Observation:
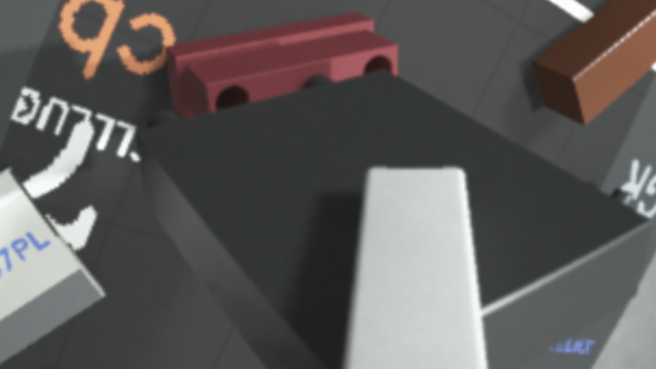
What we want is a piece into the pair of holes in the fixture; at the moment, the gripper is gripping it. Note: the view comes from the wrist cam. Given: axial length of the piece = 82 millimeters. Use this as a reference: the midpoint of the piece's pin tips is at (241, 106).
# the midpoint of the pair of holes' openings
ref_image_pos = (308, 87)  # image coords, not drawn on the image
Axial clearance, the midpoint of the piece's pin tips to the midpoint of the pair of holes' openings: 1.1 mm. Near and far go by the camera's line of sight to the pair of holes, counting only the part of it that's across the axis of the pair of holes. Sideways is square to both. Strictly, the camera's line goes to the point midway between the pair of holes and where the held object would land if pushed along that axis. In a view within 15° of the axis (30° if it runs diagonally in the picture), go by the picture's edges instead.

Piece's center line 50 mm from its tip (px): (375, 221)
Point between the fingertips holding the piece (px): (414, 248)
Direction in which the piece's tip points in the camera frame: [-0.59, -0.29, 0.75]
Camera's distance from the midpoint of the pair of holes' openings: 16.5 cm
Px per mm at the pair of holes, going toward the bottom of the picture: 4.6
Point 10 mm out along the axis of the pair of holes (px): (329, 102)
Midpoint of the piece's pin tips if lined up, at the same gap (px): (310, 88)
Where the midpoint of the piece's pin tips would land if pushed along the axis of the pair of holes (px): (239, 104)

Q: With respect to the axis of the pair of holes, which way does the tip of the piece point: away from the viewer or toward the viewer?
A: Toward

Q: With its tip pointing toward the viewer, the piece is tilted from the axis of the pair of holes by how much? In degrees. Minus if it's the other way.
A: 3

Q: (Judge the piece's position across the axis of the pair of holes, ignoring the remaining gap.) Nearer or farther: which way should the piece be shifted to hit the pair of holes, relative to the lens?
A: Farther
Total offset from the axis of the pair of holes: 16 mm
